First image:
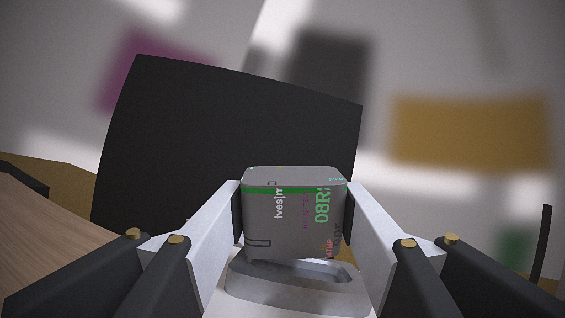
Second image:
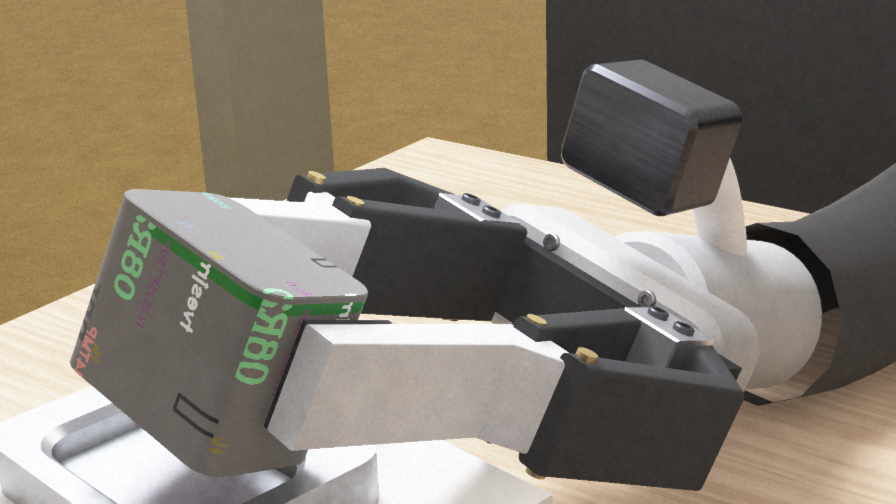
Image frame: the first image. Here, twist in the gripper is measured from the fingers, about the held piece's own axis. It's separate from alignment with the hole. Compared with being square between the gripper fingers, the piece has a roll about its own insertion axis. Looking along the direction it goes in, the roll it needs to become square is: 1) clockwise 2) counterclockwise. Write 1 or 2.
1

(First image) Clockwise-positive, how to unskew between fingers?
+4°

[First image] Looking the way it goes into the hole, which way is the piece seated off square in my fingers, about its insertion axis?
Counterclockwise

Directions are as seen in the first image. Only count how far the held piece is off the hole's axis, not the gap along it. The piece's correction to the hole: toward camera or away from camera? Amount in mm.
Away from camera, 1.2 mm.

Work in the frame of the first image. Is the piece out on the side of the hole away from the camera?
No

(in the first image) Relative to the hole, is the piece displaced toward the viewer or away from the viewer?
Toward the viewer

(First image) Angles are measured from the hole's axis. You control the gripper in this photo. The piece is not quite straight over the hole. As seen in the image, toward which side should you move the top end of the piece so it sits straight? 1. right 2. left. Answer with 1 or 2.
1

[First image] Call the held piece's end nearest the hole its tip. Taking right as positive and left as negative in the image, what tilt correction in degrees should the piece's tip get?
-9°

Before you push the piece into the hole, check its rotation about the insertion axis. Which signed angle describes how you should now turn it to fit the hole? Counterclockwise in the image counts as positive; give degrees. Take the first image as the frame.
-5°

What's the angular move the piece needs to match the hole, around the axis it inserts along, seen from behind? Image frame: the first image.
5 degrees clockwise

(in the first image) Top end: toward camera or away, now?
toward

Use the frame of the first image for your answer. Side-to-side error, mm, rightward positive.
-7.0 mm

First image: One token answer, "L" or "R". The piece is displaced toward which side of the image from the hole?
L

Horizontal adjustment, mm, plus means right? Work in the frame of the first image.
7.0 mm
